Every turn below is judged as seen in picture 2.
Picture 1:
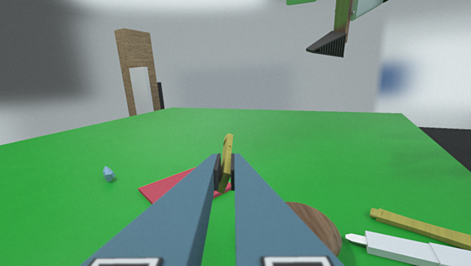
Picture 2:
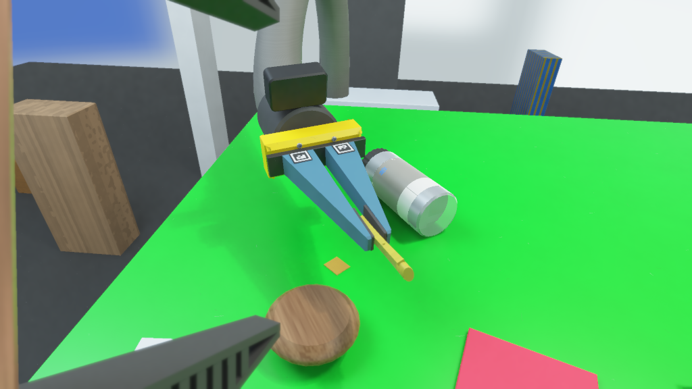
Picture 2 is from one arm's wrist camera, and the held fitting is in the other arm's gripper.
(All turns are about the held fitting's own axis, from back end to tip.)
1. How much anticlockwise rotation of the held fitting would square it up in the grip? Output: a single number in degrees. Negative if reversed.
-19
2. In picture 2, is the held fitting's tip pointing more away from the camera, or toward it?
toward
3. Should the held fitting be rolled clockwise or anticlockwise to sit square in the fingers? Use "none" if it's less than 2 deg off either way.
clockwise
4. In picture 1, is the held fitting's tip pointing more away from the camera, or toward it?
away
